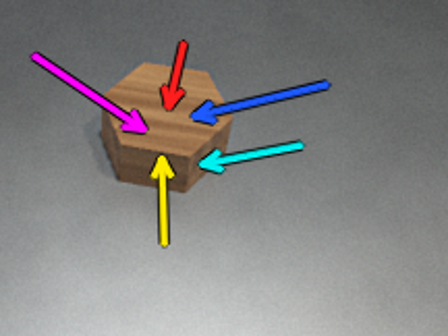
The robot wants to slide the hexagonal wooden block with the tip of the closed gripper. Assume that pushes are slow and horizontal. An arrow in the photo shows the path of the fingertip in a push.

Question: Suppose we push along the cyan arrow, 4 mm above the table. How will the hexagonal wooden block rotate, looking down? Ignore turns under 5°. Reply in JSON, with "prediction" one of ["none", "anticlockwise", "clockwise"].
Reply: {"prediction": "clockwise"}
